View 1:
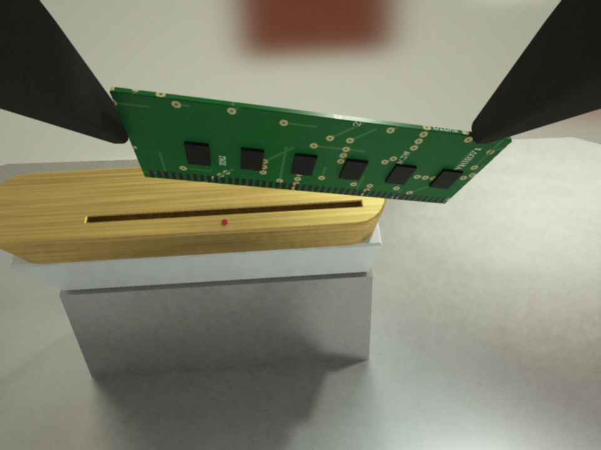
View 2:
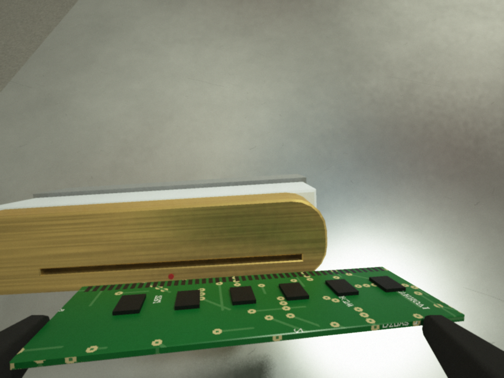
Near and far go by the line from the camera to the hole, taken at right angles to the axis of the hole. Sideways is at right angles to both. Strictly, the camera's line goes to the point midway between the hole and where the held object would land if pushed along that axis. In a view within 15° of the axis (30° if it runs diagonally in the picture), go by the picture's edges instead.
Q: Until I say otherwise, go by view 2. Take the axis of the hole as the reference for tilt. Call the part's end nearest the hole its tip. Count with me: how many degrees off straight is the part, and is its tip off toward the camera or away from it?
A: 5 degrees, away from the camera.

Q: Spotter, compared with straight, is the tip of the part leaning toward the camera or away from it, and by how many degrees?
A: Away from the camera, 5°

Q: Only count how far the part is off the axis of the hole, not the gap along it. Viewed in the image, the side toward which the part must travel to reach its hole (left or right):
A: Left

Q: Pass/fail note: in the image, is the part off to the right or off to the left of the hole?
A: Off to the right

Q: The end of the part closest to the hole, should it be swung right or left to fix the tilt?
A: It should be swung right.

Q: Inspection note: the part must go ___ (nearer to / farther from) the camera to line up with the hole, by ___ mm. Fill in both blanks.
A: Farther from, 11.6 mm

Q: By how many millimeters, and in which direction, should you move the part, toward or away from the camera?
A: 11.6 mm away from the camera

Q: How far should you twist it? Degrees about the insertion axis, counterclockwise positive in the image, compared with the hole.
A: +4
